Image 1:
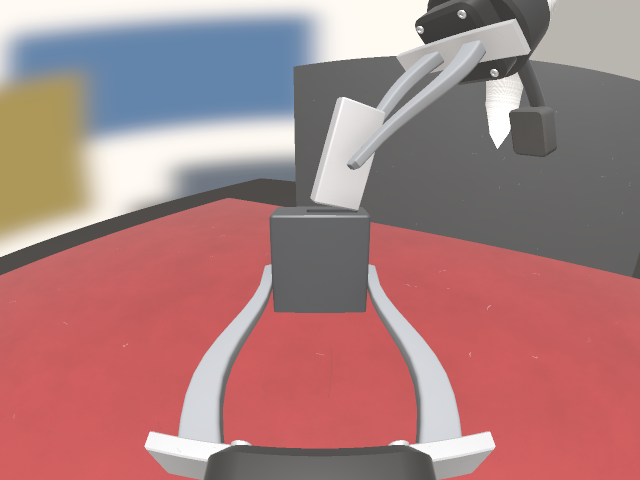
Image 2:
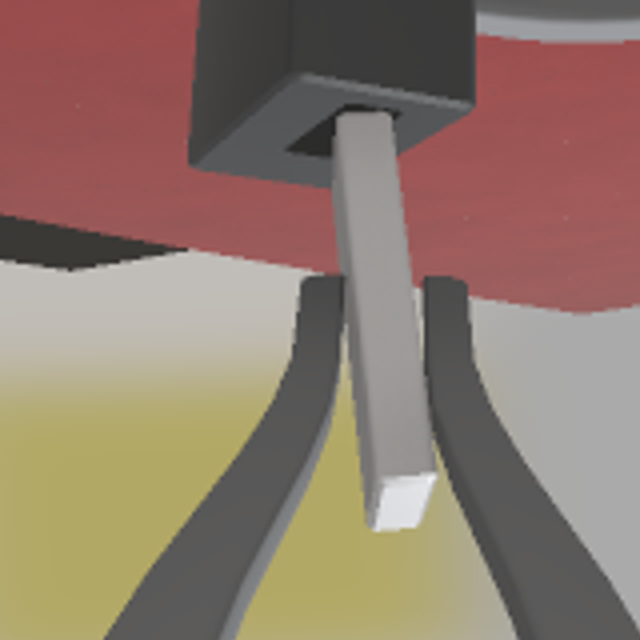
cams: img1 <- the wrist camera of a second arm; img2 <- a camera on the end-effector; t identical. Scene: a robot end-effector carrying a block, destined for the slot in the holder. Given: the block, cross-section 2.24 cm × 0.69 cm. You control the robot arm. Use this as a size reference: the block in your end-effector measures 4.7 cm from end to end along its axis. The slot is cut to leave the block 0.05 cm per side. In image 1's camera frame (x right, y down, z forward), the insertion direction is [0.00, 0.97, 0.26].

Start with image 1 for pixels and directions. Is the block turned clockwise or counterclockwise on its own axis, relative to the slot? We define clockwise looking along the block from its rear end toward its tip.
counterclockwise
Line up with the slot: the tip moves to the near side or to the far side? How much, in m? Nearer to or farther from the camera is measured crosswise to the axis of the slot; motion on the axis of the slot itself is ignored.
0.0023 m to the far side
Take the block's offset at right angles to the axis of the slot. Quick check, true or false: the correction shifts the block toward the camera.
False
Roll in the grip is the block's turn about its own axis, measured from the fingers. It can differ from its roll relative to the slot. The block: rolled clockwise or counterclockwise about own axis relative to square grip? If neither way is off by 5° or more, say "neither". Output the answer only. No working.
neither
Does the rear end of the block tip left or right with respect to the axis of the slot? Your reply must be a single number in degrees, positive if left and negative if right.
-15
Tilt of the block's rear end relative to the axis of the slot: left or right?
right
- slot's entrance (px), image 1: [332, 210]
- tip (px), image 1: [334, 205]
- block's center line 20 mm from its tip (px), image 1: [346, 163]
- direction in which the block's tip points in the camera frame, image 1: [-0.26, 0.93, 0.27]
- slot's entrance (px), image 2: [340, 132]
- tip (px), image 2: [359, 154]
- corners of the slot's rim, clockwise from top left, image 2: [281, 151], [348, 101], [407, 111], [333, 159]
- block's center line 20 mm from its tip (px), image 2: [375, 293]
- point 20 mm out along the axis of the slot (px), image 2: [336, 282]
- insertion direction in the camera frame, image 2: [0.02, -0.95, 0.32]
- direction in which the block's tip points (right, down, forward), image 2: [-0.11, -0.85, 0.52]
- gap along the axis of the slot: 0.0028 m
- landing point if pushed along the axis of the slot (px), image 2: [360, 133]
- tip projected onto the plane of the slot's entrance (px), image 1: [334, 211]
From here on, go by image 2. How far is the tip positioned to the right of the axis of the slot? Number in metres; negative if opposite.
0.0025
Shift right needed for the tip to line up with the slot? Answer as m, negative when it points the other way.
-0.0025
